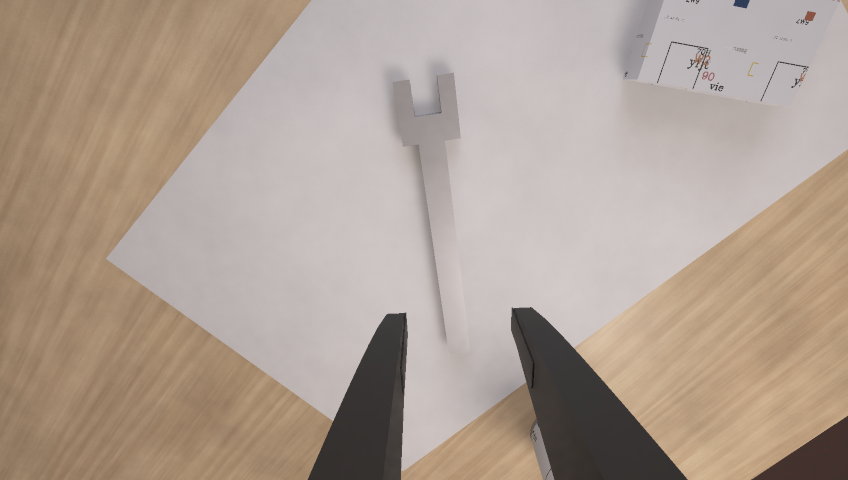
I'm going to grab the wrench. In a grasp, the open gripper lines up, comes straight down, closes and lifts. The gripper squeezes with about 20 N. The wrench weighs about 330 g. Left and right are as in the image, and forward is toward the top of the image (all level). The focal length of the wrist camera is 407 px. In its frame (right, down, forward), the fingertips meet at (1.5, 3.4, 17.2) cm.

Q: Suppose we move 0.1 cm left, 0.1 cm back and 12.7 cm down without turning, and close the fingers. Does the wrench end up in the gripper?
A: Yes.

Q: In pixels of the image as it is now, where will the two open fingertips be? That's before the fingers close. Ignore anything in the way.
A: (412, 225) and (474, 222)

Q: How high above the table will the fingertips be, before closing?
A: 0.6 cm

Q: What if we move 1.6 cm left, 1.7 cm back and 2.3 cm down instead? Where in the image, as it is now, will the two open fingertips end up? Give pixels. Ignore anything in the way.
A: (376, 327) and (465, 323)

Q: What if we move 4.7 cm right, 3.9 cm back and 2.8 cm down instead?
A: (499, 357) and (583, 354)
